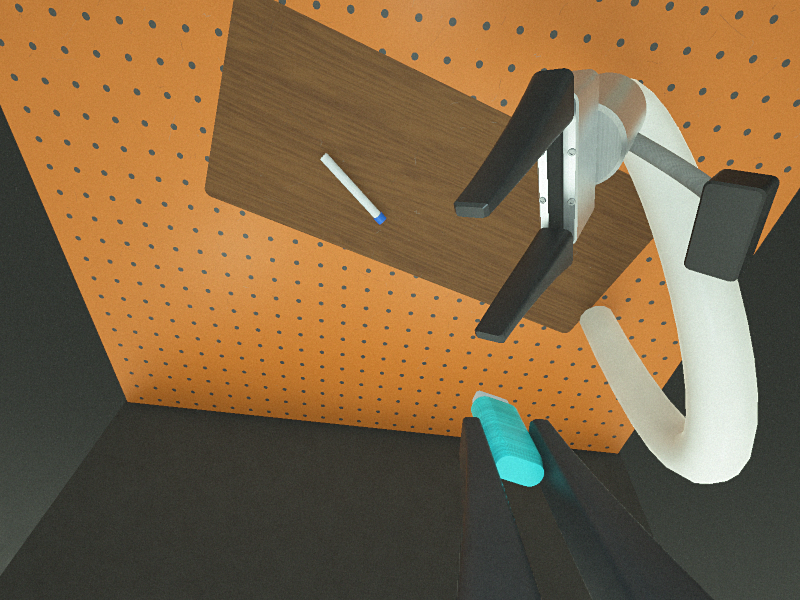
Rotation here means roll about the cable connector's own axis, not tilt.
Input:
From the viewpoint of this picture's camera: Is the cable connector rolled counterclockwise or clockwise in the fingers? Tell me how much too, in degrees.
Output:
clockwise, 18.1 degrees
